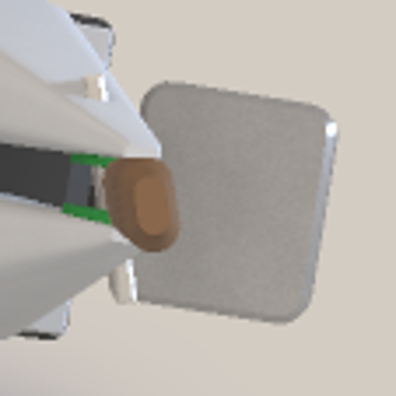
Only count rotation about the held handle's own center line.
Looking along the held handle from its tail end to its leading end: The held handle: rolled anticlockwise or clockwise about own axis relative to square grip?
Clockwise
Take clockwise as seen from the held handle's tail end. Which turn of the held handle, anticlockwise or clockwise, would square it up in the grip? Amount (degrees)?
18 degrees anticlockwise
